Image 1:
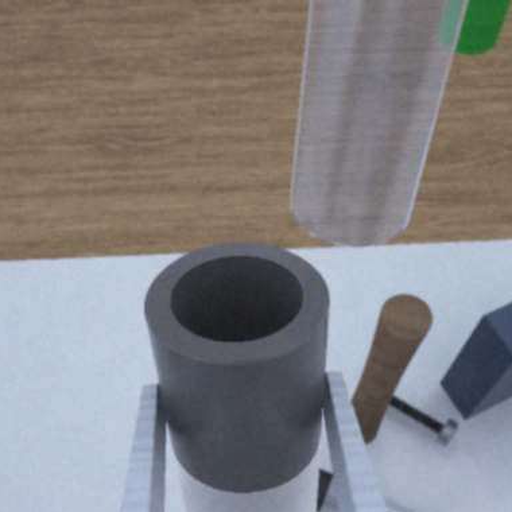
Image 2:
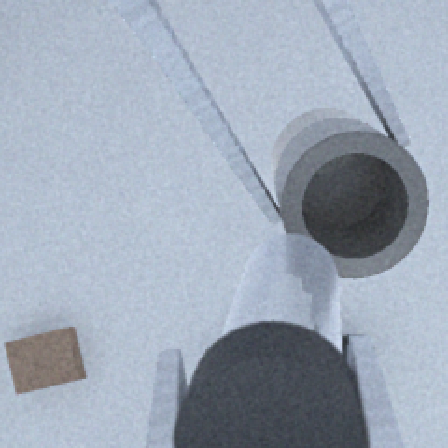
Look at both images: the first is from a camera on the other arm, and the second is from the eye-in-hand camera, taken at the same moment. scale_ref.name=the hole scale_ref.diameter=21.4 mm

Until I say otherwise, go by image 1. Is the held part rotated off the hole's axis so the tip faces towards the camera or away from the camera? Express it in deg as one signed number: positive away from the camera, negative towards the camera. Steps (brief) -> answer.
Tip at (348, 213)
20 mm back along its center line: (372, 82)
If it were straight, that would be at (359, 79)
The difference has a component of 2.1 px towards the camera
At about 3.37 px/mm, that's 2.1 / 3.37 = 0.6 mm
Its rear end leans asin(0.6 / 20) = 2° that way, so its tip points away from the camera
=> 2
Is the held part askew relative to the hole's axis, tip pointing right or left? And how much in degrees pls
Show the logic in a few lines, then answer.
Tip at (348, 213)
20 mm back along its center line: (372, 82)
If it were straight, that would be at (359, 79)
The difference has a component of 12.9 px right
At about 7.87 px/mm, that's 12.9 / 7.87 = 1.6 mm
Its rear end leans asin(1.6 / 20) = 5° that way, so its tip points left
=> Left, 5°
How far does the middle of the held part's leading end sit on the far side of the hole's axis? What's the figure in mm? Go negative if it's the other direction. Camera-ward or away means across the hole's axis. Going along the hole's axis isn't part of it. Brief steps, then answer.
Image 1: tip at (348, 213), hole at (236, 296)
Image 2: tip at (290, 278), hole at (355, 206)
Let g be the gap along the axis, d the offset away from image 1's camera, and s the offset to the right in image 1
s ≈ 17.2 mm
In image 1 it looks 11.2 mm out along the axis: 0.76 g + 0.64 d - 0.07 s = 11.2
In image 2 it looks 4.0 mm out along the axis: 0.21 g + 0.96 d - 0.19 s = 4.0
Solving: g = 12.2 mm, d = 4.9 mm
=> 4.9
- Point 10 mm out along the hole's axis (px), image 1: (233, 244)
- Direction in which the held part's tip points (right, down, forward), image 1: [-0.04, 0.66, 0.75]
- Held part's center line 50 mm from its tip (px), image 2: (278, 370)
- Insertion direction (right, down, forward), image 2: [-0.03, -0.30, 0.95]
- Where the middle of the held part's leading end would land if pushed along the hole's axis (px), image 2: (287, 264)
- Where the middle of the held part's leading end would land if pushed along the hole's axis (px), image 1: (342, 276)
